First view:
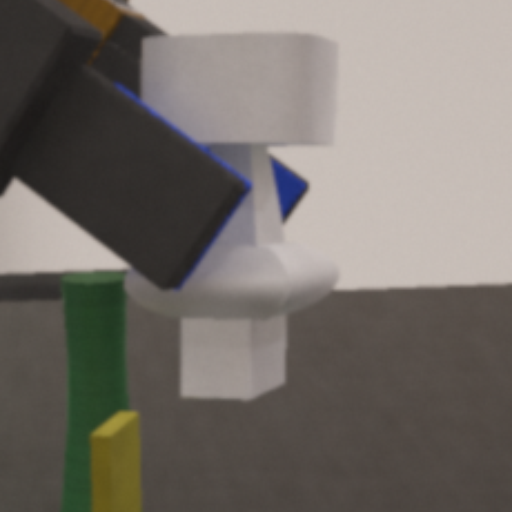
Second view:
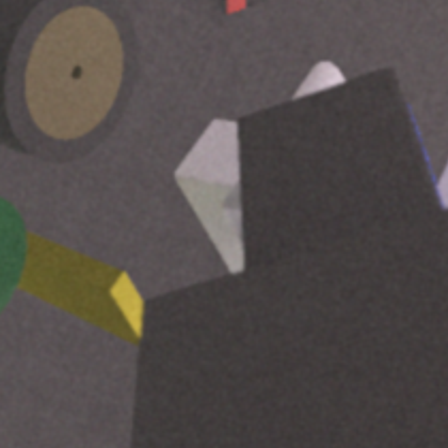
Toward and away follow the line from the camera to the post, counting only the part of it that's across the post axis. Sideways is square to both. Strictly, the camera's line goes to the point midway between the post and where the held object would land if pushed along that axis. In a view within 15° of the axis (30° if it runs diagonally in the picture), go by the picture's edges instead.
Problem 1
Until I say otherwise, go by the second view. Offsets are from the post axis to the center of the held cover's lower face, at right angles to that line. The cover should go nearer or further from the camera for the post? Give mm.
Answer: Nearer, 4.7 mm.
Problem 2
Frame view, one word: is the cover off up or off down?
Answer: up
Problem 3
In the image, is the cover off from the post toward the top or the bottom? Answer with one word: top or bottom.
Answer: top
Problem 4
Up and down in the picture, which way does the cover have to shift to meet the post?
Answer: Down
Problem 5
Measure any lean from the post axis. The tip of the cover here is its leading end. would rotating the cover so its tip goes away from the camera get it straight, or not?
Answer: no
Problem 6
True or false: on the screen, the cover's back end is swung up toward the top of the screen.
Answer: True
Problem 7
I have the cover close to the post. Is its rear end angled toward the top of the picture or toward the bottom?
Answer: Top
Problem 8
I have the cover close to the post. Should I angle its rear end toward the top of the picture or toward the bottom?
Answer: Bottom
